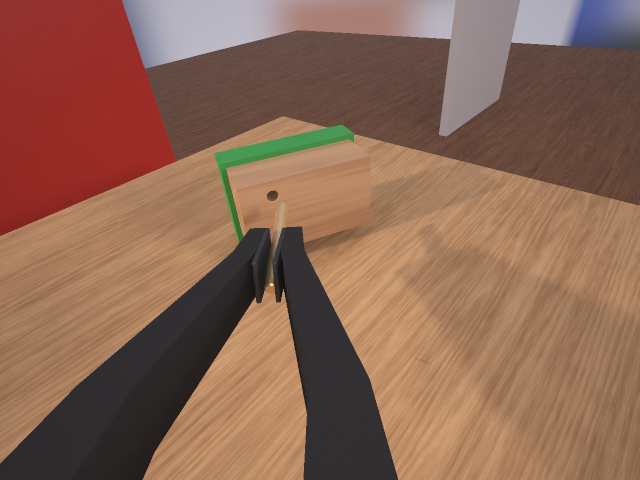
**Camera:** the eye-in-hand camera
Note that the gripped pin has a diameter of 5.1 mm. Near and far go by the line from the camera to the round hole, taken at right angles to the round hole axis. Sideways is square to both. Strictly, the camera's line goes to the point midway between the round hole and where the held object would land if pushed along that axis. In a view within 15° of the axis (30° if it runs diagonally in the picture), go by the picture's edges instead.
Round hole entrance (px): [272, 196]
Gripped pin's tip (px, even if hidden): [282, 206]
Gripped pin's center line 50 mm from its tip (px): [272, 280]
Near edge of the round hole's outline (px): [270, 192]
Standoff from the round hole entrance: 12.6 mm
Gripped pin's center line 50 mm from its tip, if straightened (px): [322, 269]
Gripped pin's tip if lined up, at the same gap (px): [280, 208]
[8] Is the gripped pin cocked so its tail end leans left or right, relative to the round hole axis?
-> Left
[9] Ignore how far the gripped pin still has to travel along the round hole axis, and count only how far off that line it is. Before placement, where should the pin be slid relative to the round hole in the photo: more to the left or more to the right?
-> It should be slid more to the left.
